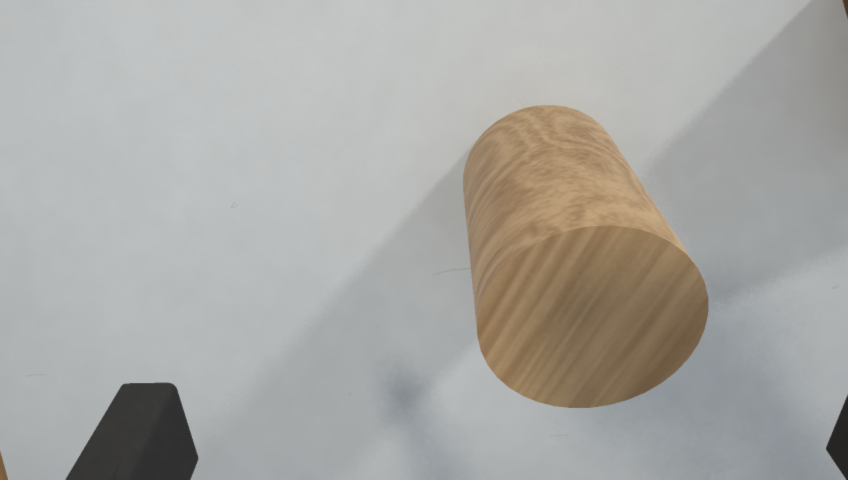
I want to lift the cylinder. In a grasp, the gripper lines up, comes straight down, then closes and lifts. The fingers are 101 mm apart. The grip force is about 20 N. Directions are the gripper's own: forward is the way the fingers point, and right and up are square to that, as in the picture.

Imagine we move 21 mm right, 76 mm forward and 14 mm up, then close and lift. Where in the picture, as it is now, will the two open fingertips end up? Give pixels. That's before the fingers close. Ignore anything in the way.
[360, 151] and [772, 139]

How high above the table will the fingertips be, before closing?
36 mm

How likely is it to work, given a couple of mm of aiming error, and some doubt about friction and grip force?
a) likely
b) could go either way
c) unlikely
b

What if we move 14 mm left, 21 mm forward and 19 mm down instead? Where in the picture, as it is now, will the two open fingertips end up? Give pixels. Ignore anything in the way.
[174, 410] and [678, 401]

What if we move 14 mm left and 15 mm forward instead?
[136, 361] and [708, 349]

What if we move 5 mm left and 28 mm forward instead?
[208, 316] and [730, 304]

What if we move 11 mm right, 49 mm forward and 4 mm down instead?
[310, 269] and [760, 258]
